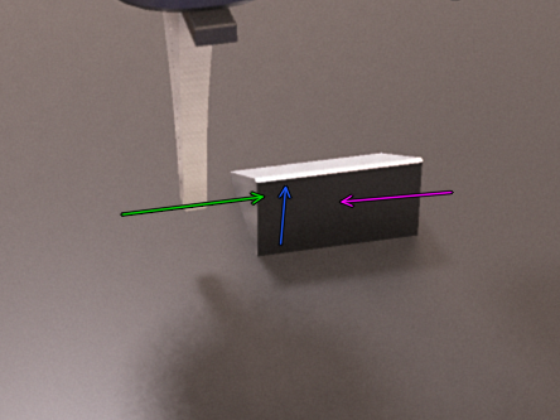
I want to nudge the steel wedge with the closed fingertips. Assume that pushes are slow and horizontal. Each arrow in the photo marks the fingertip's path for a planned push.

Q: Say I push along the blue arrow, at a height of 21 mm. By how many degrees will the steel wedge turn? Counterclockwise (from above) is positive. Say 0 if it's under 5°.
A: -13
